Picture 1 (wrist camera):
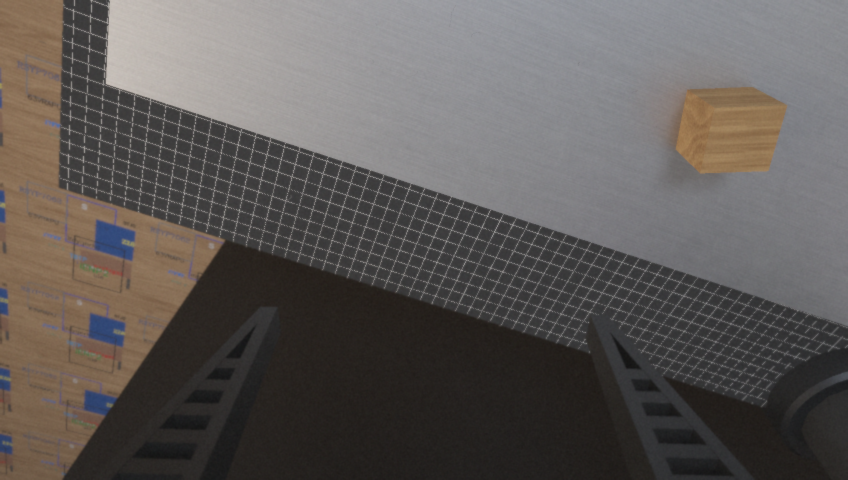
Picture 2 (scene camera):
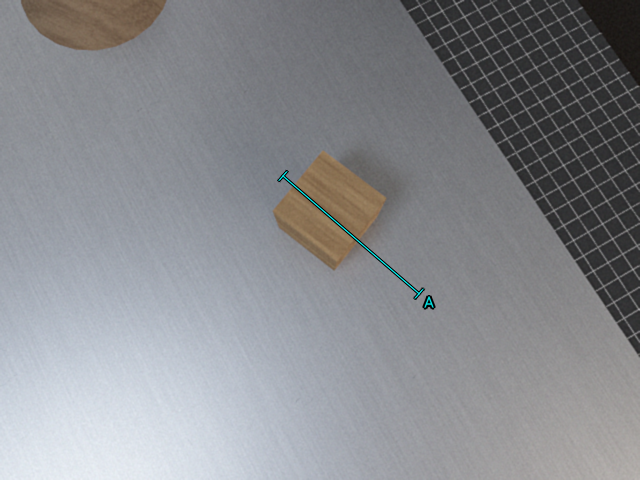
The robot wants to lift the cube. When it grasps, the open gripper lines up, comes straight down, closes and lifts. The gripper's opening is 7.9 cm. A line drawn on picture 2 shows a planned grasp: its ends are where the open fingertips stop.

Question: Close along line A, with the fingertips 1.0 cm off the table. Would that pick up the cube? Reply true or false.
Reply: true
